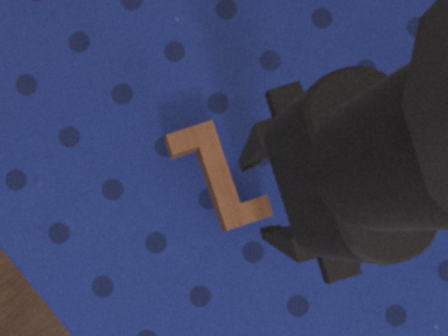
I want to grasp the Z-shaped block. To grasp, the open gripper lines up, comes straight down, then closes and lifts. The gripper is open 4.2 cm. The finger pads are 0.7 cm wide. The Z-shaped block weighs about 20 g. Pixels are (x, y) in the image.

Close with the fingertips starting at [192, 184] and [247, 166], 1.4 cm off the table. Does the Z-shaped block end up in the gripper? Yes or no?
Yes
